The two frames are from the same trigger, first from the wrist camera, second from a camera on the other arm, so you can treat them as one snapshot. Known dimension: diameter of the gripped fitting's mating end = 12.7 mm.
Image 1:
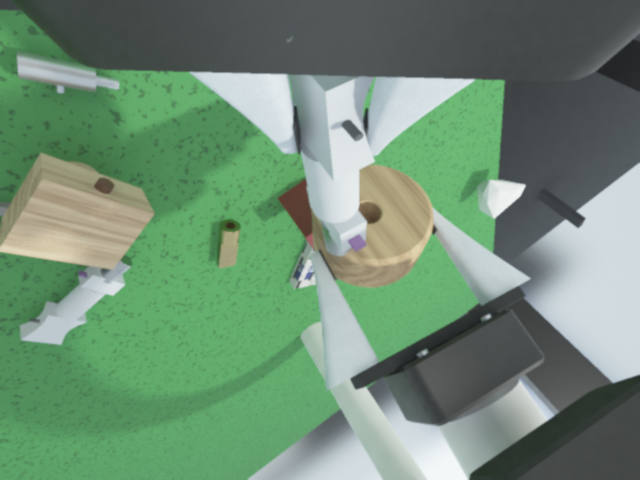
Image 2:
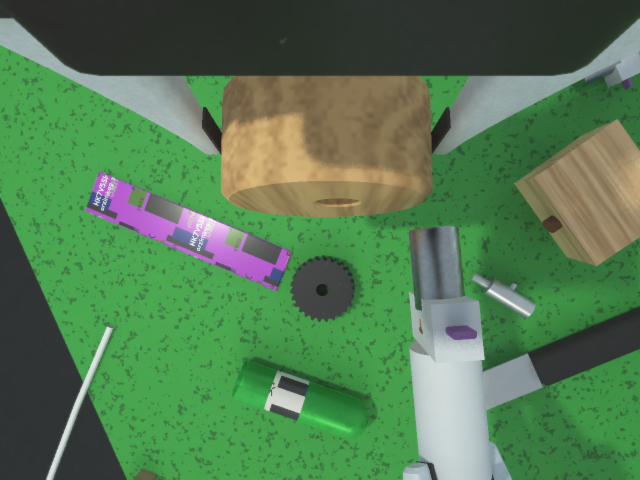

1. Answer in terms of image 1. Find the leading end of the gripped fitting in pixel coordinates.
(339, 244)
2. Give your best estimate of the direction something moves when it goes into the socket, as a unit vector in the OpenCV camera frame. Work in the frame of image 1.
[-0.01, 0.49, 0.87]
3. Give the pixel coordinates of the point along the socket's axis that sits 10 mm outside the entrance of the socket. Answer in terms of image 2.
(337, 235)
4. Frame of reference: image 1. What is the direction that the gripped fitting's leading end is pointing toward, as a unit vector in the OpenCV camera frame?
[0.08, 0.49, 0.87]
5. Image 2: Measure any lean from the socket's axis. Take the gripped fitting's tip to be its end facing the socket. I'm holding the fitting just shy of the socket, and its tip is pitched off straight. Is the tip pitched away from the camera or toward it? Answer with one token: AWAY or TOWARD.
TOWARD
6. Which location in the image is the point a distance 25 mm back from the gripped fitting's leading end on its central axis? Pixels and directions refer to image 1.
(336, 212)
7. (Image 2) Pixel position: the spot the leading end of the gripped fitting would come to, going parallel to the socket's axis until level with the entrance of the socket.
(432, 193)
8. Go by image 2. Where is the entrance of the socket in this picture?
(337, 203)
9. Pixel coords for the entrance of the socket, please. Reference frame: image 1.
(368, 211)
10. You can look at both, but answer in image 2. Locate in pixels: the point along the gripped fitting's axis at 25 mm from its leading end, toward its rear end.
(441, 323)
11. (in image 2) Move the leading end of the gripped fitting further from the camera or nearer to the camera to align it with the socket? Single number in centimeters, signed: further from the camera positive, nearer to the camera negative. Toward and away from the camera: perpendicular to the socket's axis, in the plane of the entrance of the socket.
1.01
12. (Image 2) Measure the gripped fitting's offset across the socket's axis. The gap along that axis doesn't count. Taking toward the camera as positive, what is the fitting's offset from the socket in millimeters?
10.1 mm
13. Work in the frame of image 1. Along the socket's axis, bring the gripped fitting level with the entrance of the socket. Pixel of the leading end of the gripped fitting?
(338, 253)
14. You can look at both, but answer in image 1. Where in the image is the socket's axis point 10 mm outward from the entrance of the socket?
(370, 200)
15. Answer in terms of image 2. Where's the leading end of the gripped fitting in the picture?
(432, 228)
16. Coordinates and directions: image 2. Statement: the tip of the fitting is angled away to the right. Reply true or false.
false
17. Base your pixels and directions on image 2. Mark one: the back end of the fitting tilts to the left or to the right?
right
